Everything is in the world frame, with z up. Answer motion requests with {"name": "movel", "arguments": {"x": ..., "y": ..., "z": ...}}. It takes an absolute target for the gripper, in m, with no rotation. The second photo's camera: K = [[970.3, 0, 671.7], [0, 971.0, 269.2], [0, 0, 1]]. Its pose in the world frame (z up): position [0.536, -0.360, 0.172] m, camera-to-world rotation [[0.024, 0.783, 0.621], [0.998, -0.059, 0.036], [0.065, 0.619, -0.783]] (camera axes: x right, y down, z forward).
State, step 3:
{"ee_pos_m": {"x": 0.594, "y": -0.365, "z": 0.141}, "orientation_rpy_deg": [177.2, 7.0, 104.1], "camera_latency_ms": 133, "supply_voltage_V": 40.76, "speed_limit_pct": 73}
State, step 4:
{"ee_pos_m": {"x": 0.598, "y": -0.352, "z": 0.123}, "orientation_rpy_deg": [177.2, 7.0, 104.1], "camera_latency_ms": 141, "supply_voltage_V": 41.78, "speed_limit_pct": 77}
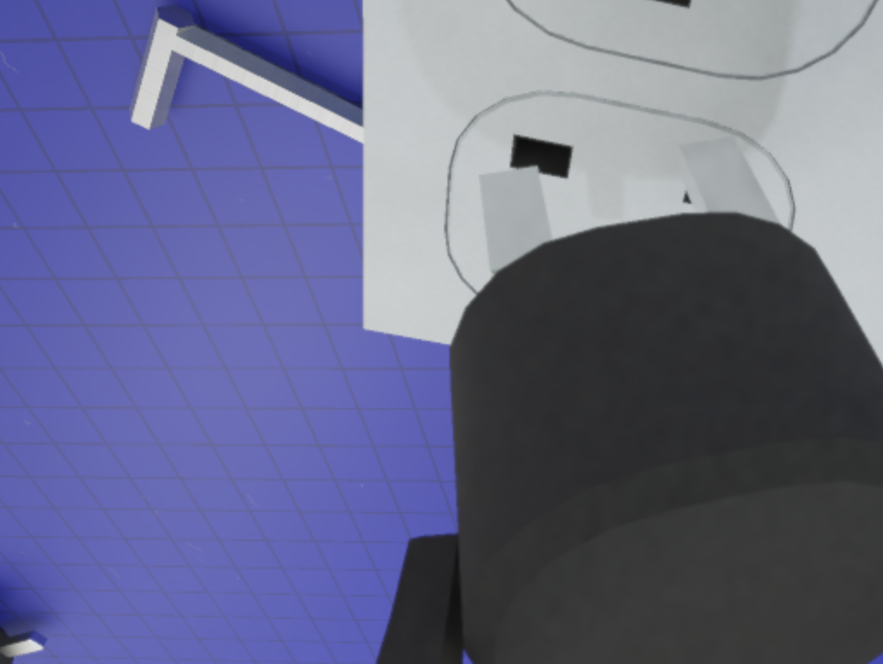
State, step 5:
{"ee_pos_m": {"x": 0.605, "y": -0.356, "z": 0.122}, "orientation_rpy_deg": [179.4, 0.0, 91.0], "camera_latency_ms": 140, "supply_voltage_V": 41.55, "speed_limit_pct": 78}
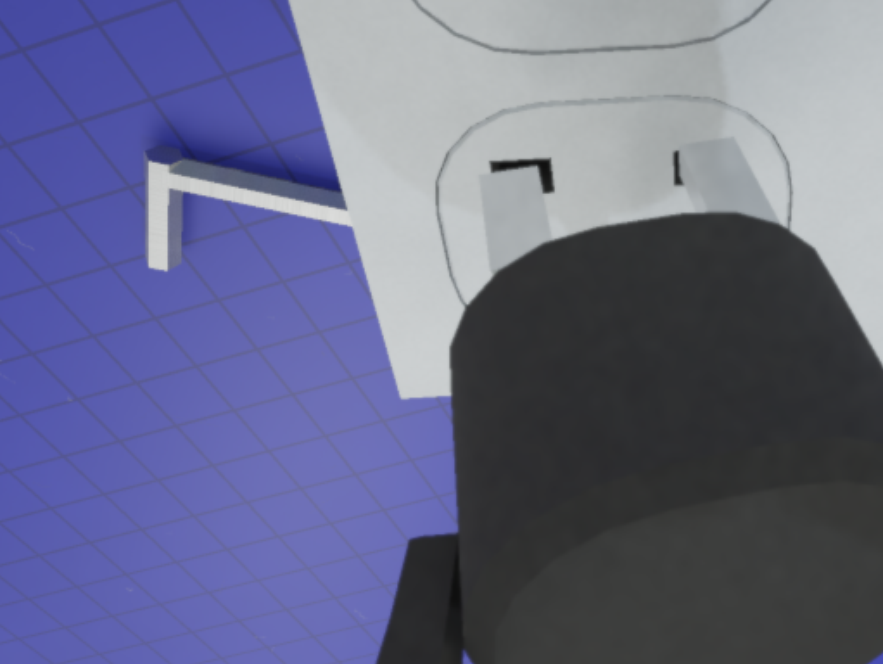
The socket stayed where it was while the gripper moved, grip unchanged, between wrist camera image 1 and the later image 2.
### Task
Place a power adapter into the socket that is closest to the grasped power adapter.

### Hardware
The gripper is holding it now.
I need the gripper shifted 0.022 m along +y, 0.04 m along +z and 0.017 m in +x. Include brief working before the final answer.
Now at {"x": 0.605, "y": -0.356, "z": 0.122}
Move by {"x": 0.017, "y": 0.022, "z": 0.040}
x: 0.605 + 0.017 = 0.622
y: -0.356 + 0.022 = -0.334
z: 0.122 + 0.040 = 0.162
Final answer: {"name": "movel", "arguments": {"x": 0.622, "y": -0.334, "z": 0.162}}
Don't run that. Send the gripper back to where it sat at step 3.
{"name": "movel", "arguments": {"x": 0.594, "y": -0.365, "z": 0.141}}
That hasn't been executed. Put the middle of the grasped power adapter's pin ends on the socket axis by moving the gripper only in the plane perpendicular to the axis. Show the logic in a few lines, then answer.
Now at {"x": 0.605, "y": -0.356, "z": 0.122}
Move by {"x": 0.006, "y": 0.000, "z": 0.000}
x: 0.605 + 0.006 = 0.611
y: -0.356 + 0.000 = -0.356
z: 0.122 + 0.000 = 0.122
Final answer: {"name": "movel", "arguments": {"x": 0.611, "y": -0.356, "z": 0.122}}
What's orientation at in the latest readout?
[179.4, 0.0, 91.0]
